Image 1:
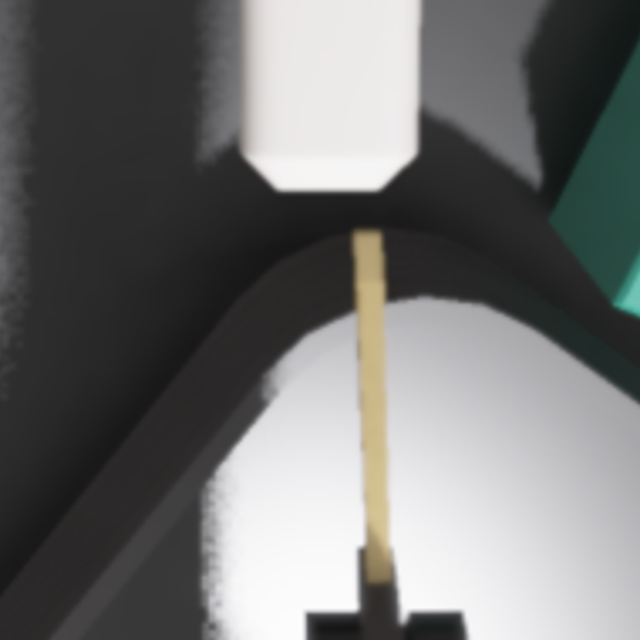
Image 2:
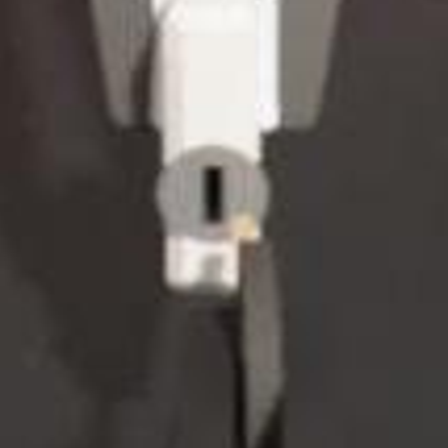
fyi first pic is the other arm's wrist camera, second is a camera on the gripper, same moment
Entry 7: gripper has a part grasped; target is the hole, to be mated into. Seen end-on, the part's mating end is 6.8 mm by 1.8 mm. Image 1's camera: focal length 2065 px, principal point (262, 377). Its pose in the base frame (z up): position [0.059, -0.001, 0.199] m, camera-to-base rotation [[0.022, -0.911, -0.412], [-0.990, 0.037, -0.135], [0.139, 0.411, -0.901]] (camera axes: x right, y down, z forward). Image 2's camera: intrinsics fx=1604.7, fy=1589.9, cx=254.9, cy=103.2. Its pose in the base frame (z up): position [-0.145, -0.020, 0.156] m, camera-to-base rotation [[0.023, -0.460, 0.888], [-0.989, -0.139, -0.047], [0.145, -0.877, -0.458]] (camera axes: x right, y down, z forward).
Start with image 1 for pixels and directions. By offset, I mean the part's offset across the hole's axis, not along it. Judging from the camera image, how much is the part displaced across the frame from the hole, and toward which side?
3.2 mm toward the right
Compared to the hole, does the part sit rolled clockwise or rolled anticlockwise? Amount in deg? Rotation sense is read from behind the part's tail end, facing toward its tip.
0°
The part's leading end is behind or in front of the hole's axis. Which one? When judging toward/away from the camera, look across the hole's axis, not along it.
Behind
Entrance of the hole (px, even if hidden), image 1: (323, 137)
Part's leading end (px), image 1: (367, 231)
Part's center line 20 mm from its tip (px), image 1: (375, 494)
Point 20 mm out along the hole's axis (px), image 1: (320, 409)
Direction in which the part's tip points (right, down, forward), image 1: [-0.04, -0.97, -0.25]
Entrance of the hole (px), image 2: (213, 194)
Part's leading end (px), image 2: (241, 234)
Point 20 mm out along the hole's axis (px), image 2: (208, 266)
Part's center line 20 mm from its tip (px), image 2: (248, 309)
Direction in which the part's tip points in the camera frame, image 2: [-0.04, -0.30, 0.95]
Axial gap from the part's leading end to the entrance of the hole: 7.2 mm
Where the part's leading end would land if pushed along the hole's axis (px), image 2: (241, 210)
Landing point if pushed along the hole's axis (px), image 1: (368, 133)
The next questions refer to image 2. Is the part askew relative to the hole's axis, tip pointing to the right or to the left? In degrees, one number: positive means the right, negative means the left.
-2
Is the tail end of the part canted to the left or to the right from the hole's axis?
Right
